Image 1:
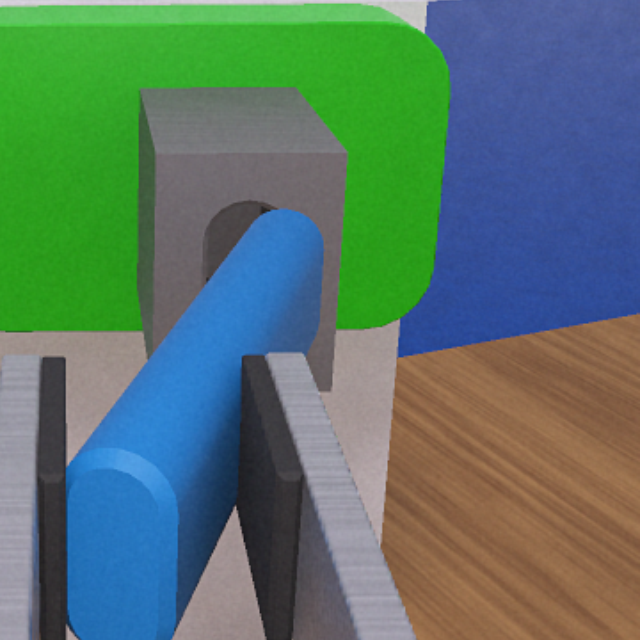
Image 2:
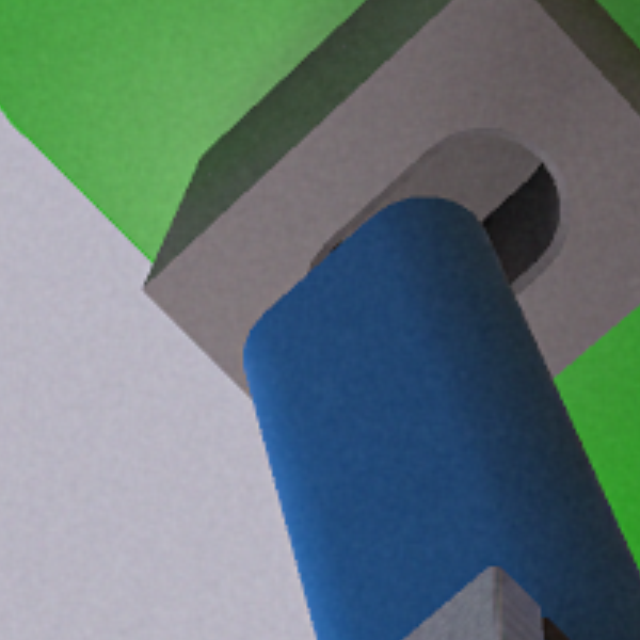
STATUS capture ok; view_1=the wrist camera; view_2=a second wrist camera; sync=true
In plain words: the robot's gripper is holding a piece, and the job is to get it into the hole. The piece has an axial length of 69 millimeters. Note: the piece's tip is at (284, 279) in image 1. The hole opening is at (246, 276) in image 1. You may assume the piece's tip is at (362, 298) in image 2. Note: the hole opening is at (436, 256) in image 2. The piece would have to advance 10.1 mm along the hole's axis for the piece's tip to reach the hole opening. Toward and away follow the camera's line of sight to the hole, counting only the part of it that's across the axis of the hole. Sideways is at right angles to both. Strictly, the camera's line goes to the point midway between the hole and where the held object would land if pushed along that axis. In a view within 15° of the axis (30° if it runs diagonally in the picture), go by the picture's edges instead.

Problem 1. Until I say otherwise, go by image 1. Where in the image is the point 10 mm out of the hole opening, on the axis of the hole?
(257, 304)

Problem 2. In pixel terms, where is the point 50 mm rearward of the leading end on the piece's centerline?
(178, 456)

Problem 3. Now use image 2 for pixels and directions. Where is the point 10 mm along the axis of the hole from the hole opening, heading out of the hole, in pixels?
(434, 298)

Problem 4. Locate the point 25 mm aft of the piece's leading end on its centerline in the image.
(443, 525)

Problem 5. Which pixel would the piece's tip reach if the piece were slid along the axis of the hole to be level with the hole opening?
(368, 255)

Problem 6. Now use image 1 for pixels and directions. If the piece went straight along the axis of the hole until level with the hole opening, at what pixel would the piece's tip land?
(272, 252)

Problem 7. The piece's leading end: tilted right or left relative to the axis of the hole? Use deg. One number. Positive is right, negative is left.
18

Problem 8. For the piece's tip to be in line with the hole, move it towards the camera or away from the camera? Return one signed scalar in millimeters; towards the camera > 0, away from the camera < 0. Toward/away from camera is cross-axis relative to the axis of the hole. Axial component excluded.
-2

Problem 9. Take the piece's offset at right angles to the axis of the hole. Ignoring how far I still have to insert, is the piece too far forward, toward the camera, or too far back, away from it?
It's too far forward.

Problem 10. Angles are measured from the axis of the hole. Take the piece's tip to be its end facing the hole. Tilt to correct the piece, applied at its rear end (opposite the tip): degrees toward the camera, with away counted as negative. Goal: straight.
-9°

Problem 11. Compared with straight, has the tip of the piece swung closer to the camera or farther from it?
farther

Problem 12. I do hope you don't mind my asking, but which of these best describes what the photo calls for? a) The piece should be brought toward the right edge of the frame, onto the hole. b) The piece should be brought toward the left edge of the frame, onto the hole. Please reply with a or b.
b

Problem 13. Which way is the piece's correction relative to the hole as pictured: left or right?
Left

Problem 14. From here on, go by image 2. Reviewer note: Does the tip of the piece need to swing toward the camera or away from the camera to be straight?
The tip needs to swing 14° away from the camera.

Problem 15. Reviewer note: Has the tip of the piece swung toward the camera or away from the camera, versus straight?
The tip has swung 14° toward the camera.
